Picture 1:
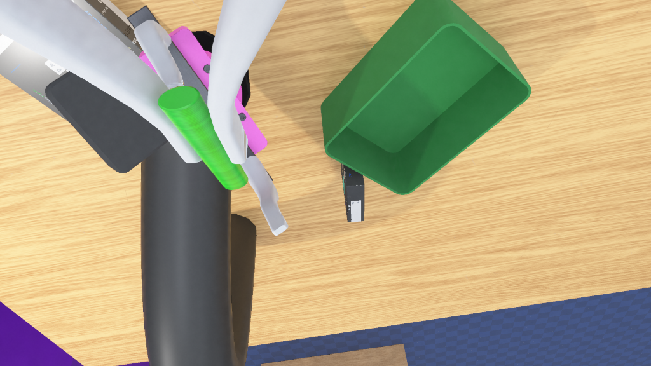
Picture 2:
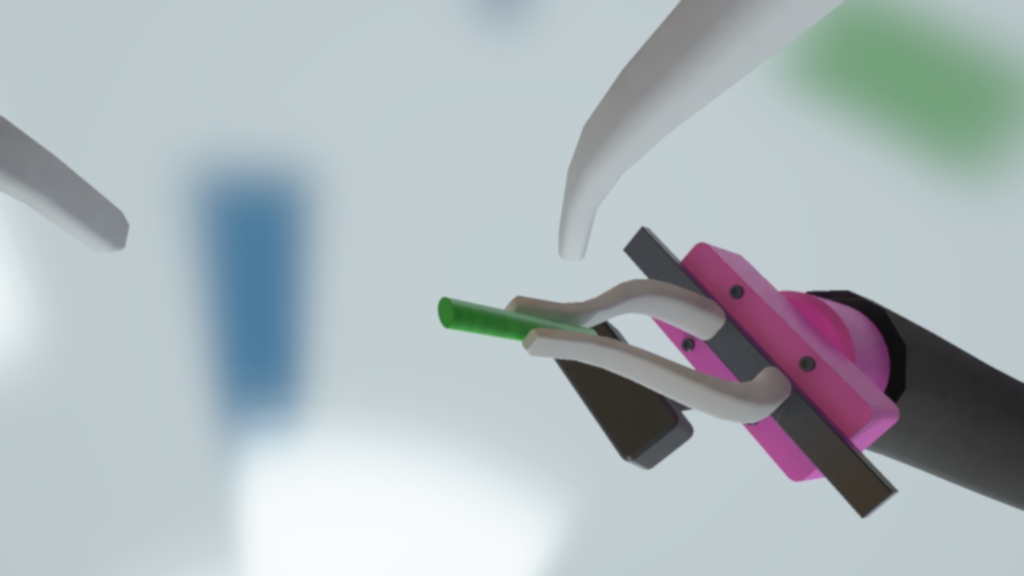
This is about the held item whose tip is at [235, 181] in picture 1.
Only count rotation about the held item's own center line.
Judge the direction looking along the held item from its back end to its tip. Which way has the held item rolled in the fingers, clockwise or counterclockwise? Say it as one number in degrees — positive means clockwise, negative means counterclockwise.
-17
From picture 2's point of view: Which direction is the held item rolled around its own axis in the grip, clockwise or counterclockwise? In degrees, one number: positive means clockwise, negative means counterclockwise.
+17
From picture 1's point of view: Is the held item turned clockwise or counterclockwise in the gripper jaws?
Counterclockwise
